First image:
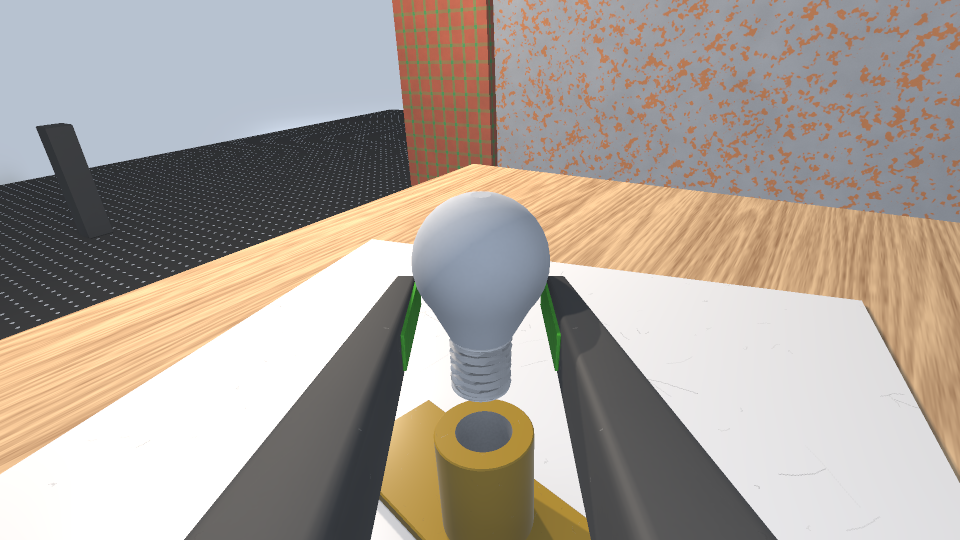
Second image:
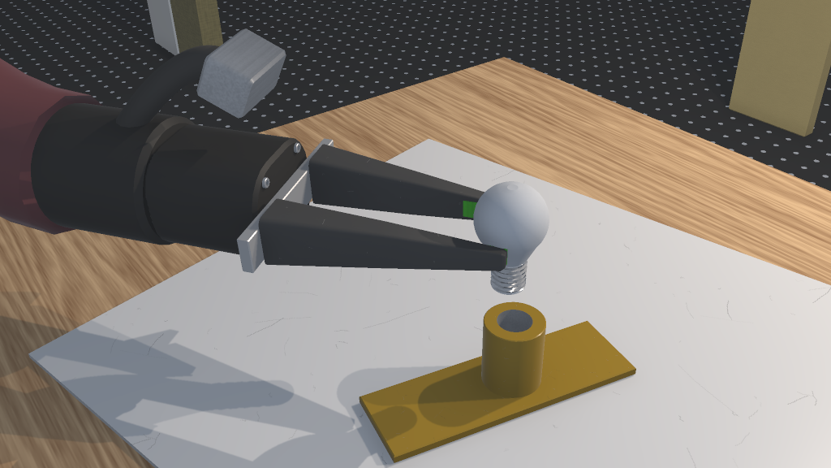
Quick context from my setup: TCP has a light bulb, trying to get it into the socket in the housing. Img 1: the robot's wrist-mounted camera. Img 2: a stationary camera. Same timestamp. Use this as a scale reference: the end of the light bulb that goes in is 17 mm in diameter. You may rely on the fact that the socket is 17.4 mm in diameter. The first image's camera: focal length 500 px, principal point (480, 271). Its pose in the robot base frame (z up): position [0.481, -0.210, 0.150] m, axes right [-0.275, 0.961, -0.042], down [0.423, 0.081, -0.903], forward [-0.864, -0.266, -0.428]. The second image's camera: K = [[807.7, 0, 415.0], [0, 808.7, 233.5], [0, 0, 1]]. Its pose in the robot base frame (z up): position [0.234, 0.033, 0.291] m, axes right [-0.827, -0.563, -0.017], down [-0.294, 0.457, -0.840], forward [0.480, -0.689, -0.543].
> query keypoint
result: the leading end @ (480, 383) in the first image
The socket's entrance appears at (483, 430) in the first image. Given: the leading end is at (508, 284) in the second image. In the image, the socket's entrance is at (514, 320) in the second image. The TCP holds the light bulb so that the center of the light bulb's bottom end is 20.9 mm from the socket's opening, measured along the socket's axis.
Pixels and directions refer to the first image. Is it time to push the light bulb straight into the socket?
No. Swing the light bulb's back end 2° left, pivoting on its leading end. Move the light bulb 4.3 mm farther from the camera. Then slide it straight in.
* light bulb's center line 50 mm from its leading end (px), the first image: (480, 211)
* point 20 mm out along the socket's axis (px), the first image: (480, 377)
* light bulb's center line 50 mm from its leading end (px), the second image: (512, 195)
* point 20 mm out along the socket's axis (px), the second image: (516, 287)
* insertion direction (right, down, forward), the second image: [0.02, 0.84, 0.54]
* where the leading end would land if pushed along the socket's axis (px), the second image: (506, 319)
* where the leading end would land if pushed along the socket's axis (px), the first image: (483, 441)
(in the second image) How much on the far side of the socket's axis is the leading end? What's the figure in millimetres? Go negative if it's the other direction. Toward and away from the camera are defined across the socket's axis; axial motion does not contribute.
0.8
